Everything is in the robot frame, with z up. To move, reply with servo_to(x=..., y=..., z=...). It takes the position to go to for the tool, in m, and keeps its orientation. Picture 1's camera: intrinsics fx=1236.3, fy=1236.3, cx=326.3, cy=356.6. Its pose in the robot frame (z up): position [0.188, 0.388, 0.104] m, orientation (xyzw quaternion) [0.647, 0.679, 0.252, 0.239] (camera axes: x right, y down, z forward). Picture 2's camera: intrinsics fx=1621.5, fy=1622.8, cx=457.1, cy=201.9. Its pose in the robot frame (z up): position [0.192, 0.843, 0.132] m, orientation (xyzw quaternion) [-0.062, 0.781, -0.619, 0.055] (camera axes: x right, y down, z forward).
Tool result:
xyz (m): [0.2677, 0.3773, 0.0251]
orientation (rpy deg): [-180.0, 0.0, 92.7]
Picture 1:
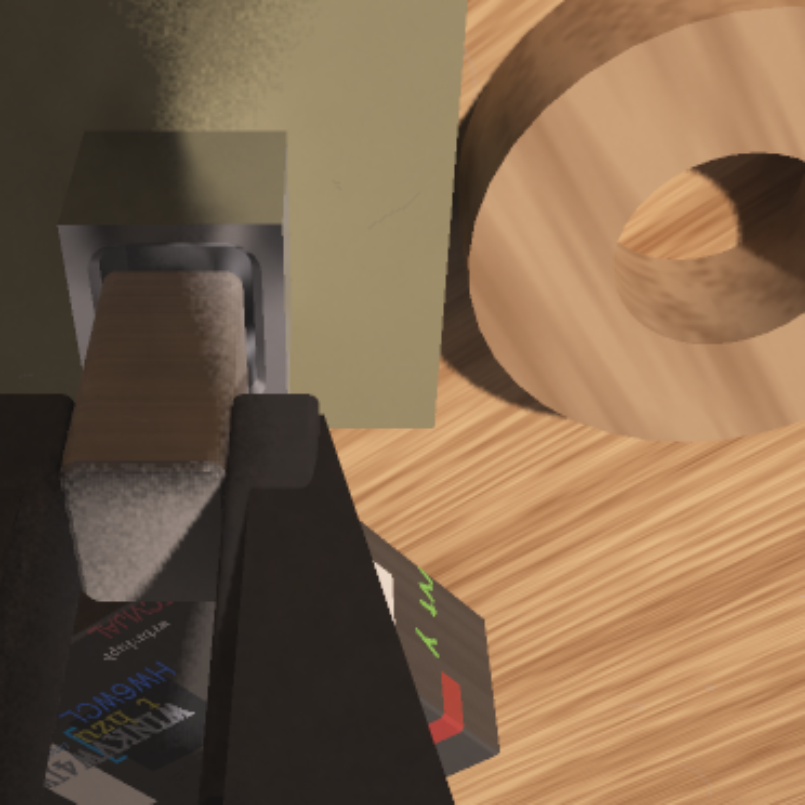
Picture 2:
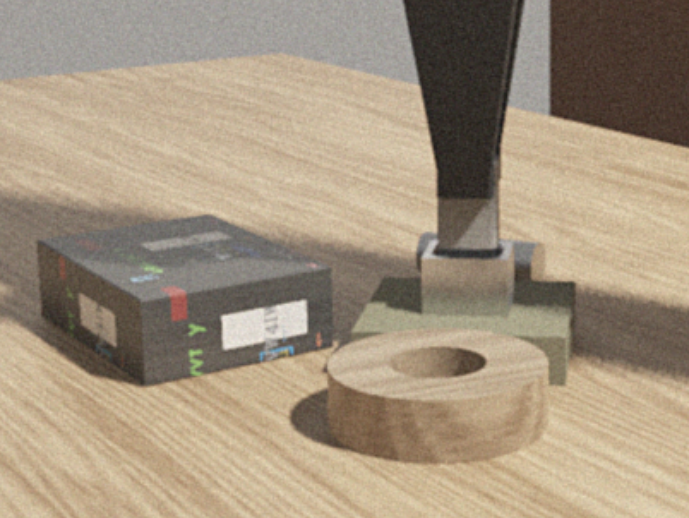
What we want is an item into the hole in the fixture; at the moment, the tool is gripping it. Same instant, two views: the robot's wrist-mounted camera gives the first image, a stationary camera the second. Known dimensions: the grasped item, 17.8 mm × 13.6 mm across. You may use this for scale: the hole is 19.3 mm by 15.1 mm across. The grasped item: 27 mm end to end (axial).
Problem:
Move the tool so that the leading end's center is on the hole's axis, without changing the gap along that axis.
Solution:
servo_to(x=0.2678, y=0.3773, z=0.0251)
